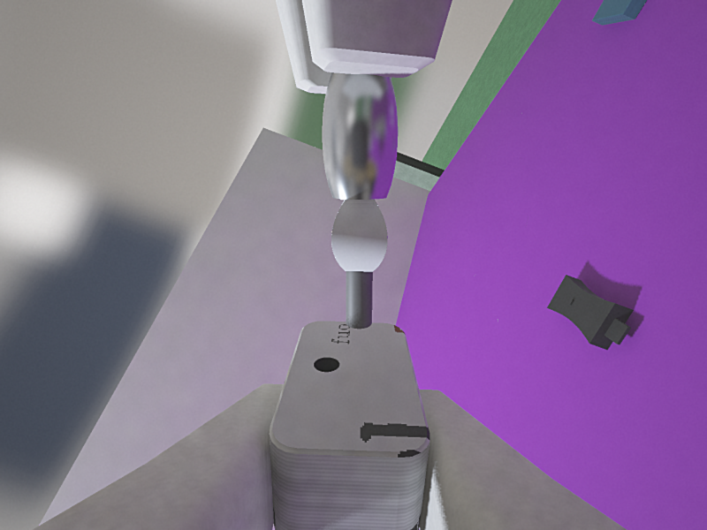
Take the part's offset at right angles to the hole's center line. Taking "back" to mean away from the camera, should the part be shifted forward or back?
back
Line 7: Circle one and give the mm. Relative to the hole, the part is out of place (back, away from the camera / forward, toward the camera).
Forward, toward the camera, 2.7 mm
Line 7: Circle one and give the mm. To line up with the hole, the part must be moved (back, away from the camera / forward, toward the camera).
Back, away from the camera, 2.7 mm
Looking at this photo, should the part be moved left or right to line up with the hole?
It should be moved left.
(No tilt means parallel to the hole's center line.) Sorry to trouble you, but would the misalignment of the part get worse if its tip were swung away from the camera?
No
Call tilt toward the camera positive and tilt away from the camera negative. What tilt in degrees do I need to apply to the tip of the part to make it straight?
-3°
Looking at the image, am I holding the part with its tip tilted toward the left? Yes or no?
No
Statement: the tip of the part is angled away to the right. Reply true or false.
true
